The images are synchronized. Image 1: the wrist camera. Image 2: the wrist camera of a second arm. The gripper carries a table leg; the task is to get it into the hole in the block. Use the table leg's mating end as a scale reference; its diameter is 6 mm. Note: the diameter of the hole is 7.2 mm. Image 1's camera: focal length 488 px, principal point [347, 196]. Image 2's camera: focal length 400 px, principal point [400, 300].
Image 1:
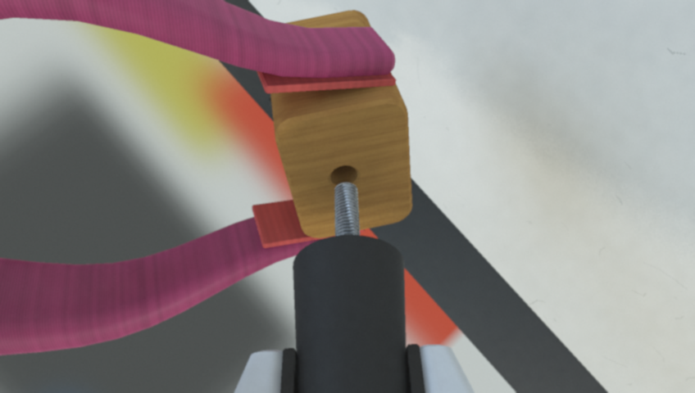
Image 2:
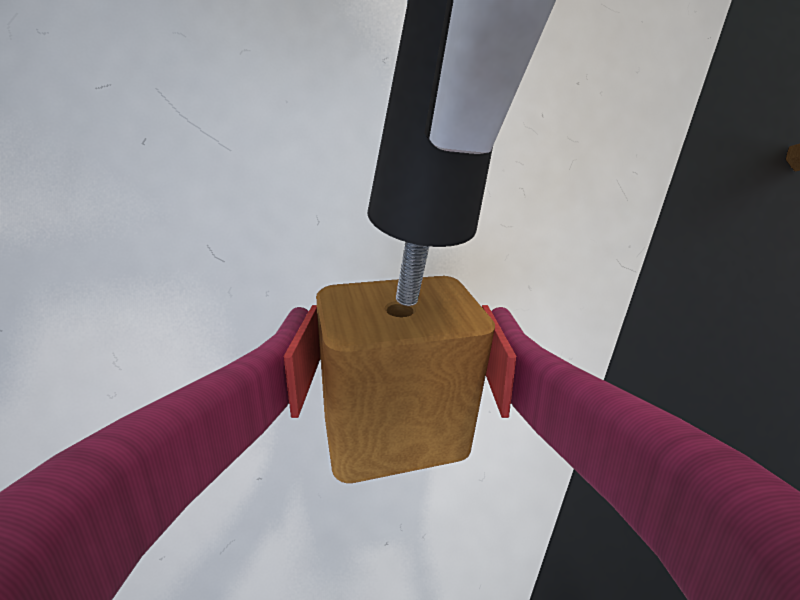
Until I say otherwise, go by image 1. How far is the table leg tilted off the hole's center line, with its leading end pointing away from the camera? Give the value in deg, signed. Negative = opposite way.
-3
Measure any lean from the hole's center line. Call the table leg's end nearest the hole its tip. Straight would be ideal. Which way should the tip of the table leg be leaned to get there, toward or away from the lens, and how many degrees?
Away from the lens, 3°
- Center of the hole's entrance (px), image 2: [400, 308]
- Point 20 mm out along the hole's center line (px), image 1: [358, 236]
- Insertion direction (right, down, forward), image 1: [-0.17, -0.70, 0.70]
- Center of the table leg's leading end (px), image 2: [406, 299]
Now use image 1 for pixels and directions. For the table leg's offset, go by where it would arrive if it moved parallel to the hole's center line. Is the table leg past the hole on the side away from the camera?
Yes
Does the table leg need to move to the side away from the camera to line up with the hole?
No
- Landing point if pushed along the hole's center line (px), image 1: [344, 181]
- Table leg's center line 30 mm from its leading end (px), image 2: [427, 190]
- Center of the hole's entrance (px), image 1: [344, 177]
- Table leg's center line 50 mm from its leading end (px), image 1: [352, 388]
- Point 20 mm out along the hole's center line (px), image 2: [403, 237]
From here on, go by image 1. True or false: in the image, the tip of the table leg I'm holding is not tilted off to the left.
True
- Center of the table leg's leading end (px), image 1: [346, 189]
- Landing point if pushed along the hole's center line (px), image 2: [406, 308]
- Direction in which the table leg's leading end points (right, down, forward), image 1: [-0.03, -0.76, 0.65]
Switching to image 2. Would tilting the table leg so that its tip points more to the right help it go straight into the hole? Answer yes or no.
yes
